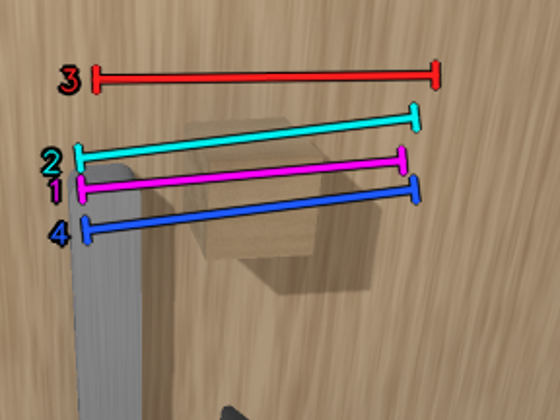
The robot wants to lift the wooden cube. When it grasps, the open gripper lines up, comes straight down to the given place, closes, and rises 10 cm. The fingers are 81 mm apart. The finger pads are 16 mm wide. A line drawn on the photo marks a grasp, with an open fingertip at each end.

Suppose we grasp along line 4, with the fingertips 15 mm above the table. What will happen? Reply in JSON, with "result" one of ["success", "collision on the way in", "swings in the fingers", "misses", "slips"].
{"result": "success"}
